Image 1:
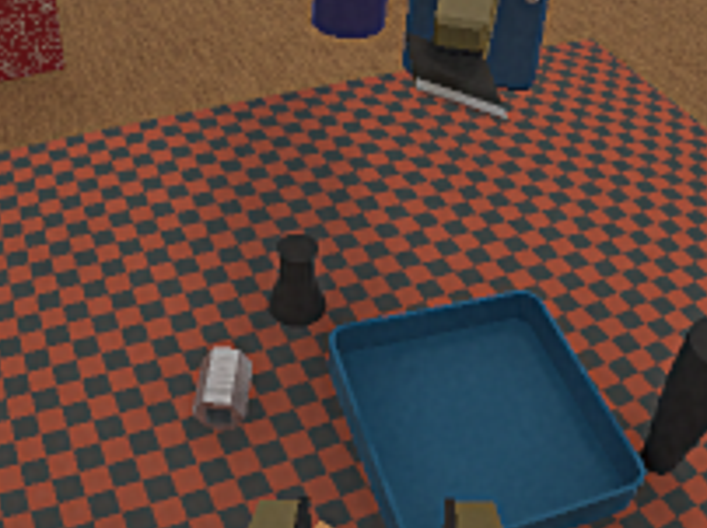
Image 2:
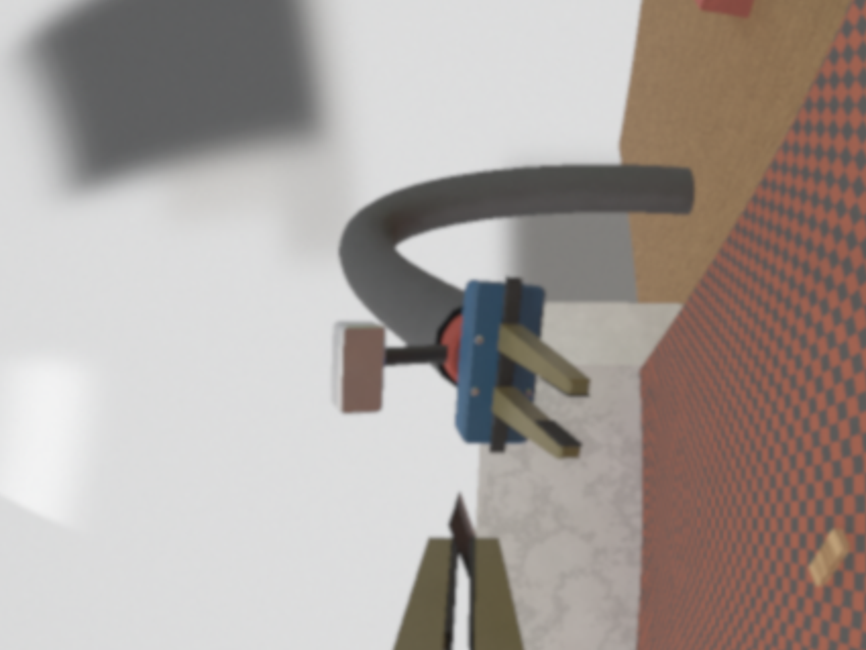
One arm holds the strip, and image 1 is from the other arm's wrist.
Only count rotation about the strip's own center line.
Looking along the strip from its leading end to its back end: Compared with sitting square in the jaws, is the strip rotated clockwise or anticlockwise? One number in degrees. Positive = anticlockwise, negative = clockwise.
-18
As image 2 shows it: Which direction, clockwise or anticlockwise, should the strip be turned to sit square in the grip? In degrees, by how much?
Clockwise, 18 deg
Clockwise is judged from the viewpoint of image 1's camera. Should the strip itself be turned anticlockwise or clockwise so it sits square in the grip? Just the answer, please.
Anticlockwise
